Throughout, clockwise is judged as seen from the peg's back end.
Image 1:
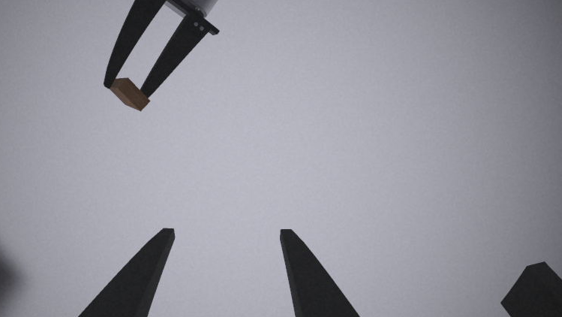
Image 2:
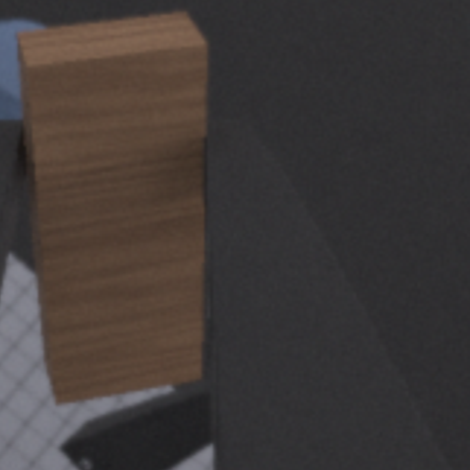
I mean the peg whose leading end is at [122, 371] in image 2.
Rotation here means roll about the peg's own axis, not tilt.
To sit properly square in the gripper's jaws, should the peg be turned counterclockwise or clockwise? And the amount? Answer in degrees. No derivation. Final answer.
clockwise, 16 degrees
